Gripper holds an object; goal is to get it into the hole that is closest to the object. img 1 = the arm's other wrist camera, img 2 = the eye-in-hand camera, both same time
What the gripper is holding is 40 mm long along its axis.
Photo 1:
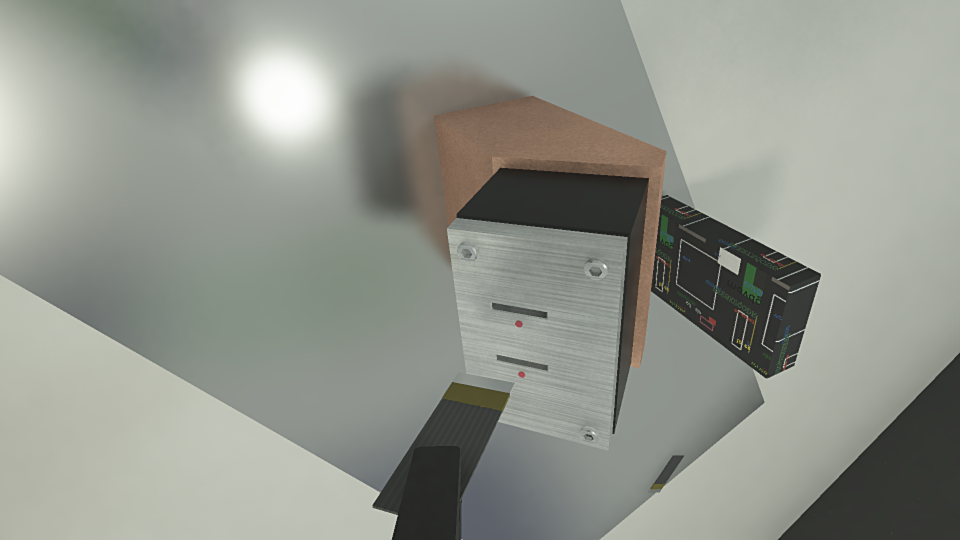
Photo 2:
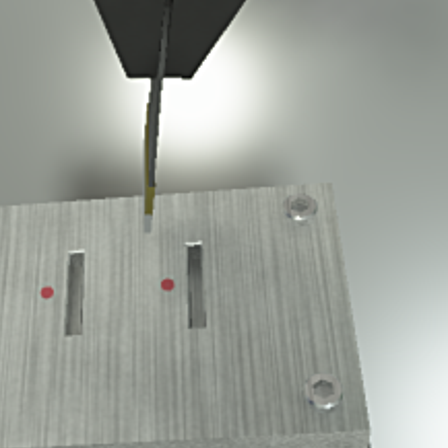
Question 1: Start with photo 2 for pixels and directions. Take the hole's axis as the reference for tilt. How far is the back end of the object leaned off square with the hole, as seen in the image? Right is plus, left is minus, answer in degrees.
9°
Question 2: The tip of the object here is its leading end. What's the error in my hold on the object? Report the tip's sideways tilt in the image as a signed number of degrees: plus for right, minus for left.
-9°
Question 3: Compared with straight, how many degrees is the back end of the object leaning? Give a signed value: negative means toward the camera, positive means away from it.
-4°
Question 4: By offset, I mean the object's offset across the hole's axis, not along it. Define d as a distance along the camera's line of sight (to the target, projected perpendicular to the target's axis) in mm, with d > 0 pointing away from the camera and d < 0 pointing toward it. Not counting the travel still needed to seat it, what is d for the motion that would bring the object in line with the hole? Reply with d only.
-2
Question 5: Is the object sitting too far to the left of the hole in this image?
Yes
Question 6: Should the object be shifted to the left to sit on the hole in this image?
No
